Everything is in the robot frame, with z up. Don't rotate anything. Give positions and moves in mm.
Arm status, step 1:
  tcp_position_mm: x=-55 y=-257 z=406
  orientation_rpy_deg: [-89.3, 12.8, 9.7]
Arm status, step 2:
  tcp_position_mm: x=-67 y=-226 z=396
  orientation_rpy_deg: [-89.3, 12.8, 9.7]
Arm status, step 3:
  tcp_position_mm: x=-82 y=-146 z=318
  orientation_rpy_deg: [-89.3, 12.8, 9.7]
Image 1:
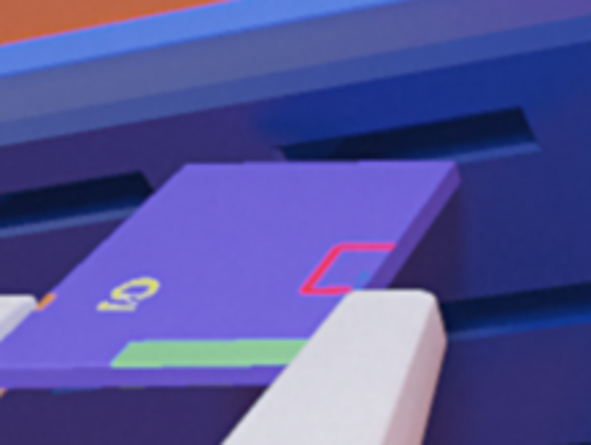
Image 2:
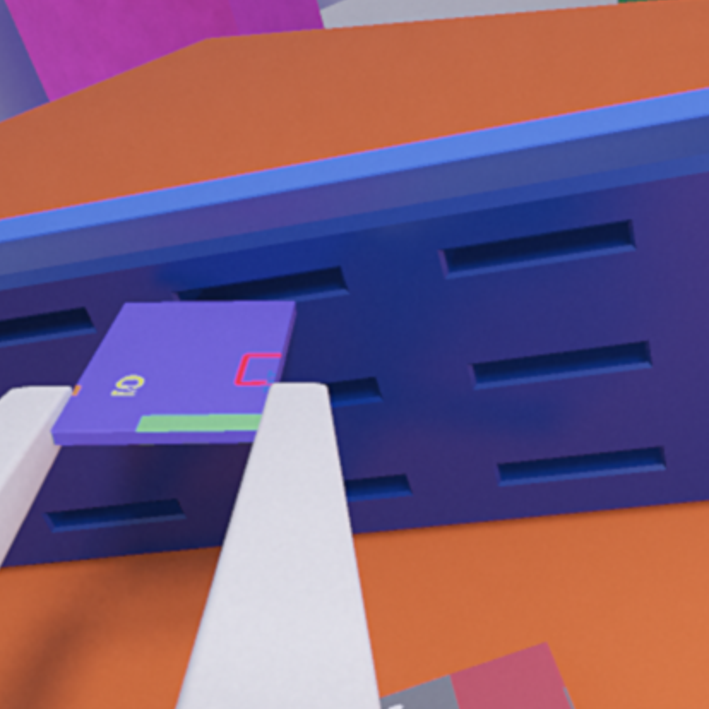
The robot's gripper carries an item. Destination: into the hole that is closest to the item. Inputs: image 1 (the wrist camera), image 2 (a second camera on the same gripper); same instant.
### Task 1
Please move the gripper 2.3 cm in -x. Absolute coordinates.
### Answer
x=-105 y=-146 z=318
